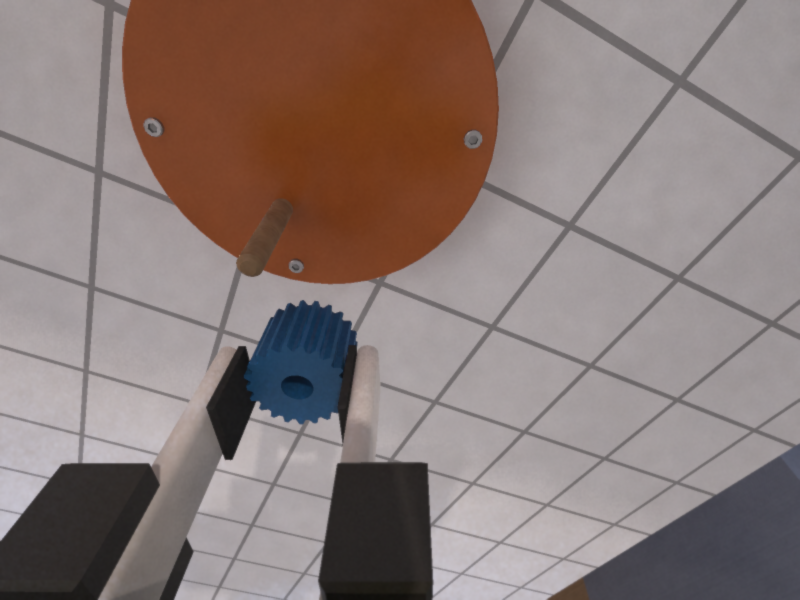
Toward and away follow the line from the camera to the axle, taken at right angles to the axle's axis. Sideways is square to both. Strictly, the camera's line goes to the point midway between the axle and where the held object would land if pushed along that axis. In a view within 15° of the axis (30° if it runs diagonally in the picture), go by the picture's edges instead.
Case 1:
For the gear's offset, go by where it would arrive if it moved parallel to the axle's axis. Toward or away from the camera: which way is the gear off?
Away from the camera

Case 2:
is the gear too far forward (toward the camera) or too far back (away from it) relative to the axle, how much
too far back, 13.7 mm

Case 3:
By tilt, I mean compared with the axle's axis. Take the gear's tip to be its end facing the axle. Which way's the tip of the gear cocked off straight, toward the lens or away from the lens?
Away

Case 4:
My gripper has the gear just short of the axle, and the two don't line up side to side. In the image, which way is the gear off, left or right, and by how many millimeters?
Right, 23.7 mm

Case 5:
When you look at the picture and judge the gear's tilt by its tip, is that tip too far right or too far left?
The tip is too far right.

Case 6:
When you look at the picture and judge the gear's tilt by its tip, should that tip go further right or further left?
The tip should go further left.

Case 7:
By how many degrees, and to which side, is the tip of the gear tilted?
2° to the right
